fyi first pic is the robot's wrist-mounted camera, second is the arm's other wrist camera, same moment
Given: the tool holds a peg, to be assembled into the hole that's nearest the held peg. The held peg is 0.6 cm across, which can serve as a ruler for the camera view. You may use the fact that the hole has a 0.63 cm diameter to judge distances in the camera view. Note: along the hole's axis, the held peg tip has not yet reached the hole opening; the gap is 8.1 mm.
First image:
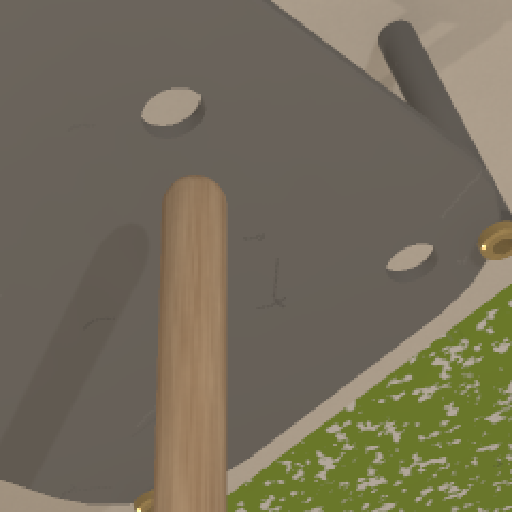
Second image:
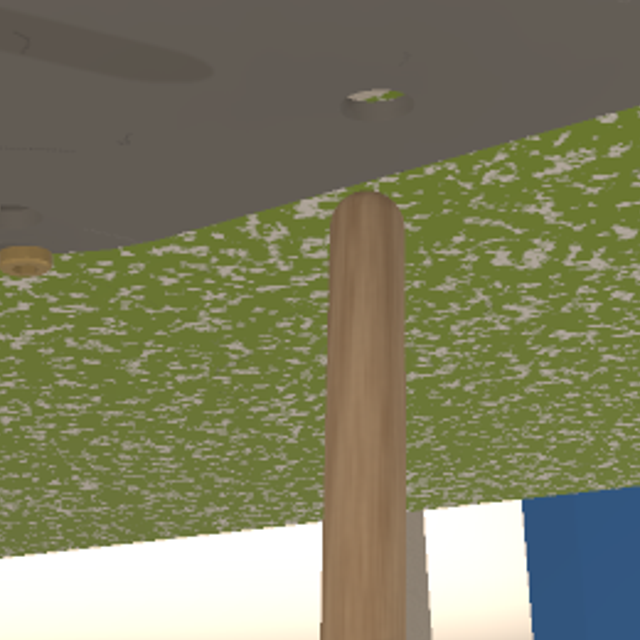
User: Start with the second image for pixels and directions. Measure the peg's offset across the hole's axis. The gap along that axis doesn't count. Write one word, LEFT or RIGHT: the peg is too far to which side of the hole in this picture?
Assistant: LEFT
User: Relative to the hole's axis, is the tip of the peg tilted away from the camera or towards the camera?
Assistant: Away
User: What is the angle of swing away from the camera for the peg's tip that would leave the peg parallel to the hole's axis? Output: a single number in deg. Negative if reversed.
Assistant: -16
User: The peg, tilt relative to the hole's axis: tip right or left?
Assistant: Right
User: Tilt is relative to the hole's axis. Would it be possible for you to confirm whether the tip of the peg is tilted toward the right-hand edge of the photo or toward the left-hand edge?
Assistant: It is tilted toward the right-hand edge.
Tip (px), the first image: (195, 182)
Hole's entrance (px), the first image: (173, 113)
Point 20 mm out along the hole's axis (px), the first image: (228, 267)
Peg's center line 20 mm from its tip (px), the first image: (192, 368)
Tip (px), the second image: (367, 198)
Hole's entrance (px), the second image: (376, 106)
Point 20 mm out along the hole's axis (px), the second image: (391, 338)
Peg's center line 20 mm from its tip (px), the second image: (365, 412)
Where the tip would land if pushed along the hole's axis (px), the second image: (362, 105)
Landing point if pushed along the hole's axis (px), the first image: (174, 123)
